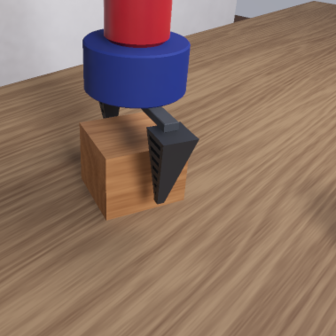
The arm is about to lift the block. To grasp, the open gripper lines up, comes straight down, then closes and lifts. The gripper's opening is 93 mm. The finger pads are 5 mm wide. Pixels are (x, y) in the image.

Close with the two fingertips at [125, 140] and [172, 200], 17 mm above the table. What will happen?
It's held firmly, and lifts cleanly.
